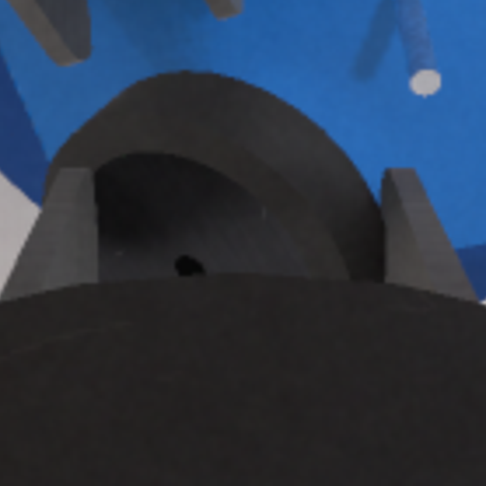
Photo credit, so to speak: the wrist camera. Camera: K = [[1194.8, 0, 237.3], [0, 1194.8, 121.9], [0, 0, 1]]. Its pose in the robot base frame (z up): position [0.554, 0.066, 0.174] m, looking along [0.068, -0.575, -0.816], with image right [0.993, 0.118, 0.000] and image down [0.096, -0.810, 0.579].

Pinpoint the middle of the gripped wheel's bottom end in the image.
[235, 218]
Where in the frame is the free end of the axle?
[425, 82]
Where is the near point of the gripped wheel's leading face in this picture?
[218, 69]
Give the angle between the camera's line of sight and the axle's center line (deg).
34
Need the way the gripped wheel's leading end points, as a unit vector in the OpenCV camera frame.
[0.47, -0.49, 0.73]
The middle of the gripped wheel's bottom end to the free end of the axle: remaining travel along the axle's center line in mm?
10.5 mm
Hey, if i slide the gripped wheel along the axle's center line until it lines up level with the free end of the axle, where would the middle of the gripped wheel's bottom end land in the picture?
[235, 160]
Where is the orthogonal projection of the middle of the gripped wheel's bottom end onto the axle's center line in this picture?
[438, 138]
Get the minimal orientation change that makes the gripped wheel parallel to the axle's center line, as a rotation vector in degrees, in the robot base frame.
[-2, 28, 0]
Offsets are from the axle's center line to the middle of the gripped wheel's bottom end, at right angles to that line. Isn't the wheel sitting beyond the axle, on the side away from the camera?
Yes
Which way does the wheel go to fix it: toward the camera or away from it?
Toward the camera, 8.0 mm.
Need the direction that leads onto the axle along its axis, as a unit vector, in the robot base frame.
[0.00, 0.00, -1.00]
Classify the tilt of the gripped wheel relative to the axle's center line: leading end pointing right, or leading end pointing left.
Right
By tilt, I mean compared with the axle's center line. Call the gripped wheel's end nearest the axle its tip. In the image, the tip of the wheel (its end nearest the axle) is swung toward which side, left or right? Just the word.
right
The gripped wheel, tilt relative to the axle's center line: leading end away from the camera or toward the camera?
Away
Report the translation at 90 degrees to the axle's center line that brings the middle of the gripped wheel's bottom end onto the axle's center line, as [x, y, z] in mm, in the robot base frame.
[19.8, 13.3, 0.0]
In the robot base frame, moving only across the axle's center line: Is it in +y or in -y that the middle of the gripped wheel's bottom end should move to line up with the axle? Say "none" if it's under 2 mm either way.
+y
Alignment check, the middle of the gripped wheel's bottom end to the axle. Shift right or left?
Right
